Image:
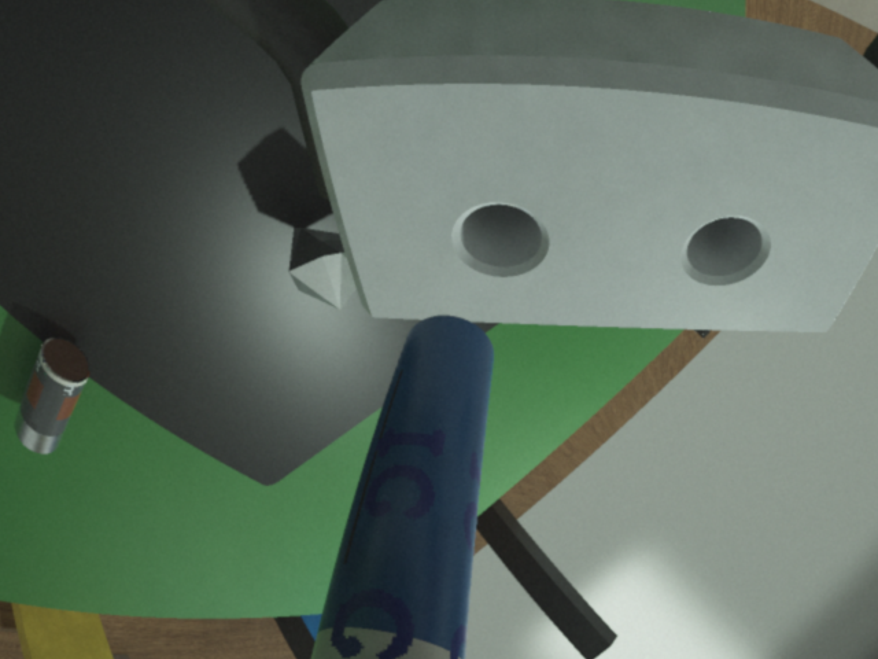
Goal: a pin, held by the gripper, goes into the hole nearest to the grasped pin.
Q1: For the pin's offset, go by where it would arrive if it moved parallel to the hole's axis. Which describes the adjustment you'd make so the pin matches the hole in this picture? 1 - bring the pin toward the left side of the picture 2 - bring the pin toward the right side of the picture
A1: 2
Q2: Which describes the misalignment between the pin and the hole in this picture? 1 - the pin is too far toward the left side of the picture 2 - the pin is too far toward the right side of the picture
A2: 1
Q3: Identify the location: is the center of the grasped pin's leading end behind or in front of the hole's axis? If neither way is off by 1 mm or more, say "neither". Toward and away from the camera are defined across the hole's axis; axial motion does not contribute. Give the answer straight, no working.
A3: Behind
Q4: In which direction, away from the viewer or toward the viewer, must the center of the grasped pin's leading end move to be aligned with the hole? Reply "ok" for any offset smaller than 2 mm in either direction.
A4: Toward
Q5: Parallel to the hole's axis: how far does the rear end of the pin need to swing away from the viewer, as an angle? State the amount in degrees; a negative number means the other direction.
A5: 16
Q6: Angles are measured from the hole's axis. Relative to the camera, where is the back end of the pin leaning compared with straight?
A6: Toward the camera
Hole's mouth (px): [500, 242]
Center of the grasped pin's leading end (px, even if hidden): [450, 348]
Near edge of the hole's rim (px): [506, 209]
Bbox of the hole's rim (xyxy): [459, 209, 541, 271]
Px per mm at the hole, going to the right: 9.1
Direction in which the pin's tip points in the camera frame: [-0.03, -0.53, 0.85]
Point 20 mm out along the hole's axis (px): [480, 399]
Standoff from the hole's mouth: 12.9 mm
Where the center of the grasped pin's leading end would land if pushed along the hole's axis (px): [466, 258]
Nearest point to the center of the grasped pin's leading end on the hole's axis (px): [488, 333]
